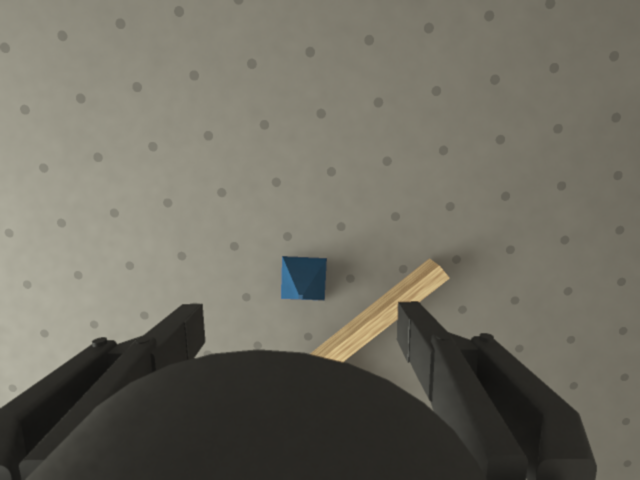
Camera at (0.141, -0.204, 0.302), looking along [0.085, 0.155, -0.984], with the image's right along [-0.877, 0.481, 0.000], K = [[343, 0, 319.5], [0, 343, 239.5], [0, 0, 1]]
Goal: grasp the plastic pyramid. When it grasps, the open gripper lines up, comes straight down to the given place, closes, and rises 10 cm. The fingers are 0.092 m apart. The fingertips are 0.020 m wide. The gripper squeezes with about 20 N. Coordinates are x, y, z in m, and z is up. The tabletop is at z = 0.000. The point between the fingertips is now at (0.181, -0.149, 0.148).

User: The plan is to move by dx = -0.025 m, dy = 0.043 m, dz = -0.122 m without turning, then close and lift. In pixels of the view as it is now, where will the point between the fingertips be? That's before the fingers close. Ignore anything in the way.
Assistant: (359, 290)

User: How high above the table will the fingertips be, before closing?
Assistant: 0.026 m

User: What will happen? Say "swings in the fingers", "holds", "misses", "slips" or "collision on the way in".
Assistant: collision on the way in
